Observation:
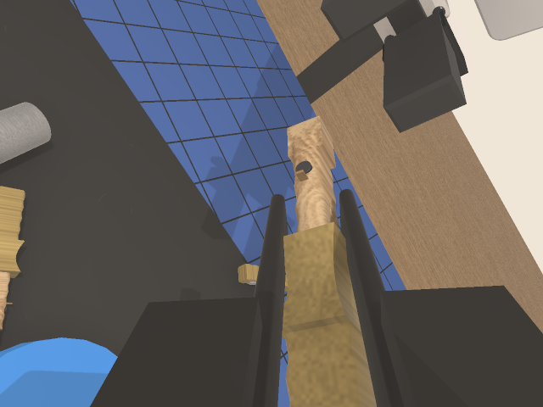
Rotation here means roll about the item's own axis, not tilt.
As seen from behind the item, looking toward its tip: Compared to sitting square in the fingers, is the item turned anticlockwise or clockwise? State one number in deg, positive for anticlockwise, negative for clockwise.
20

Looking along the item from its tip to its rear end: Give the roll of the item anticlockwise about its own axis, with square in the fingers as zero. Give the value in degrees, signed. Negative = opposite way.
-20
